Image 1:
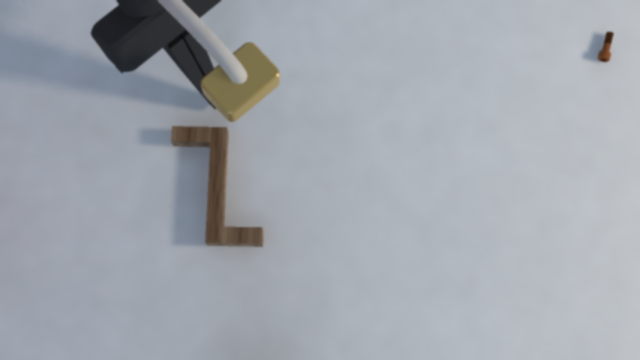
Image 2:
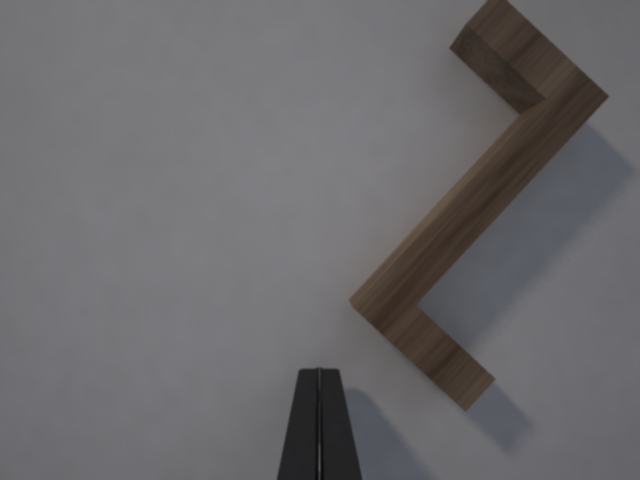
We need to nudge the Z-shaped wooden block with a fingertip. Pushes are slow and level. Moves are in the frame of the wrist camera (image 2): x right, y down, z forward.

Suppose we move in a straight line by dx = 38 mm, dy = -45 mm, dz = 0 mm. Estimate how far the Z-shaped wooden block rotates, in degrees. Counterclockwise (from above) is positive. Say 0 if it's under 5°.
0
